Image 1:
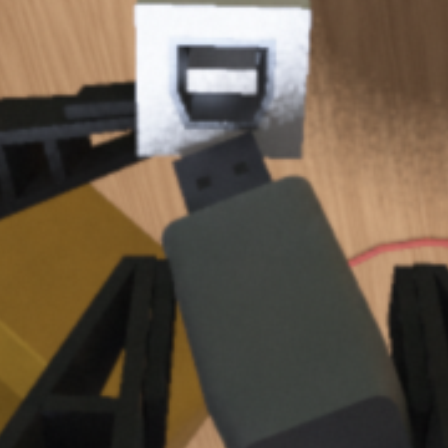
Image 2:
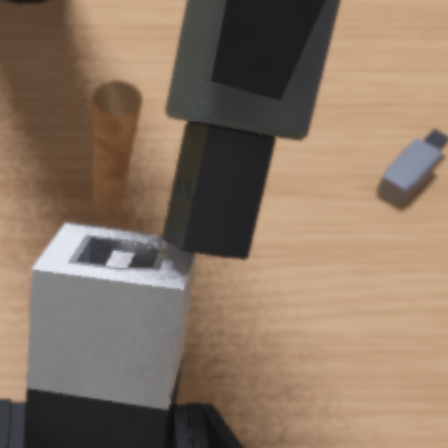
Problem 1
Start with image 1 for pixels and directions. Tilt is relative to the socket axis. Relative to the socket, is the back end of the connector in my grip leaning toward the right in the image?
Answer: Yes
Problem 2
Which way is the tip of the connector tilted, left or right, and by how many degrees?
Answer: Left, 12 degrees
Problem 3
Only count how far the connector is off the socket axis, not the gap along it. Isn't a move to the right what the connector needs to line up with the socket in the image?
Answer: No
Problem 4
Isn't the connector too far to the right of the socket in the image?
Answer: Yes
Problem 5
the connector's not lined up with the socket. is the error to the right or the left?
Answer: to the right
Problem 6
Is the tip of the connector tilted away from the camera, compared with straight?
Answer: No
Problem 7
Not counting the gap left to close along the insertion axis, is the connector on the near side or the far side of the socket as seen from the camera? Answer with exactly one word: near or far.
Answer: far
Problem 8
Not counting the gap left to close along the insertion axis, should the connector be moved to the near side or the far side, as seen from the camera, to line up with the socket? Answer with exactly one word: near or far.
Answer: near
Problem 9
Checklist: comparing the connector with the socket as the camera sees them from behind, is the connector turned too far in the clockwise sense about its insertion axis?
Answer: No
